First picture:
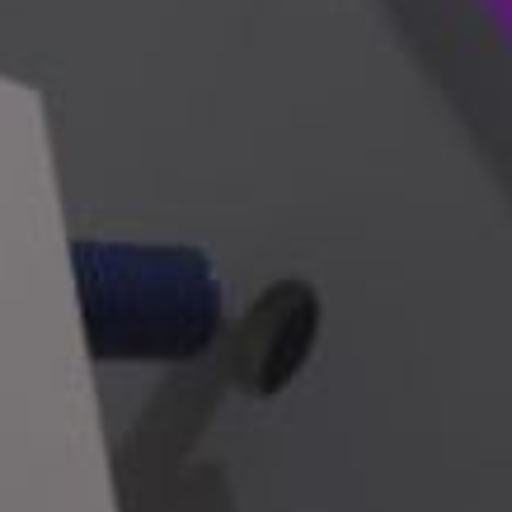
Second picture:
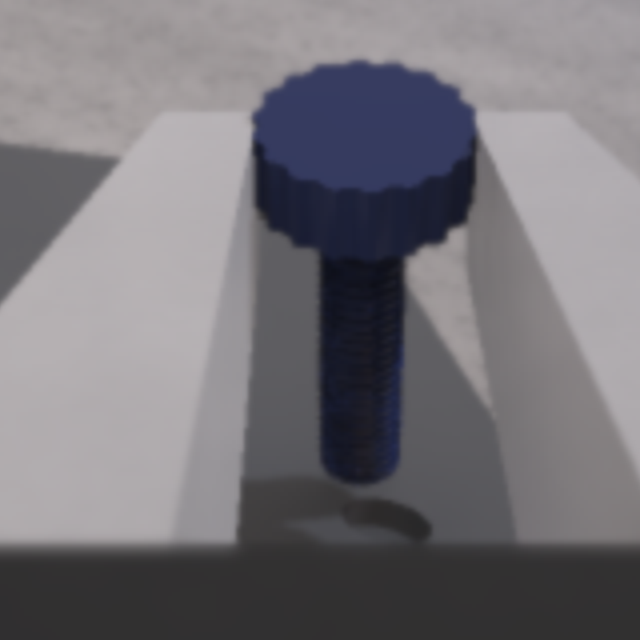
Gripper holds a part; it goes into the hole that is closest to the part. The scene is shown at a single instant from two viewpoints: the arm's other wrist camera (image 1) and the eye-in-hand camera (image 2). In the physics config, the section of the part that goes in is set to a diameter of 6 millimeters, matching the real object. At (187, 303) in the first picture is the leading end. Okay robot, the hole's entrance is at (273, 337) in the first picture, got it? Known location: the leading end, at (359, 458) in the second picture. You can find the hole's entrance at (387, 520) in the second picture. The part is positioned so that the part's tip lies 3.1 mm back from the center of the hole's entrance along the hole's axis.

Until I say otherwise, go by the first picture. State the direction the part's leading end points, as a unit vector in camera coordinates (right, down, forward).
[0.78, 0.11, 0.61]
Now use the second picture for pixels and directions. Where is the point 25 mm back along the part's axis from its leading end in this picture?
(364, 180)
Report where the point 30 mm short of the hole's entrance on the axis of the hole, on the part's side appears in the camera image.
(481, 122)
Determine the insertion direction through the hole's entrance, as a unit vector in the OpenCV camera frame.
[-0.20, 0.94, 0.28]
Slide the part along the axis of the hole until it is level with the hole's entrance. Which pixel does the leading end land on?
(350, 497)
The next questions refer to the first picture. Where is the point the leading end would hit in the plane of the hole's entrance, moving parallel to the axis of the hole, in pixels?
(232, 328)
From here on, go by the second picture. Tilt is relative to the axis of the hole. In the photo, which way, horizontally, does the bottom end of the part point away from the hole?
Right
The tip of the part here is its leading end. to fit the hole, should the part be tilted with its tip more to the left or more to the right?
left
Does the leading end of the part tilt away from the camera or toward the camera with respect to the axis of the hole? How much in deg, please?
Away, 21 degrees
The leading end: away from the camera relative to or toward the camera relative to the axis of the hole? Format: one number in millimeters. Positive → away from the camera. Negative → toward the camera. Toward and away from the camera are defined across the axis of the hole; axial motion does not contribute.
2.3
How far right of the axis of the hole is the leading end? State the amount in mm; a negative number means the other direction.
-2.9
